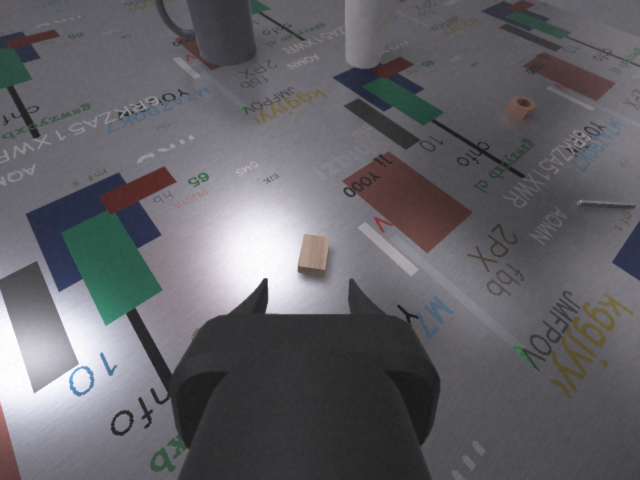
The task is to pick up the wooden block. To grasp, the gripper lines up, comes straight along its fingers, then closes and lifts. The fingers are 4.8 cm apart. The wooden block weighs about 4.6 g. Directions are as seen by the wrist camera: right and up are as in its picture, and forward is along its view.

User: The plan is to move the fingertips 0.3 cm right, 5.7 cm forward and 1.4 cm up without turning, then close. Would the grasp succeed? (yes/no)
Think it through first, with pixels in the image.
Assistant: Open fingertips: [284, 259] and [345, 259]
Their height above the table: 0.7 cm
Way in: clear.
The fingers overlap it by 1.2 cm from their tips.
Width at the pads: 2.2 cm
Once gripped, the pads press on it head-on.
Weight: about 4.6 g
Center of mass: [314, 254]
The pads can hold that.
Answer: yes
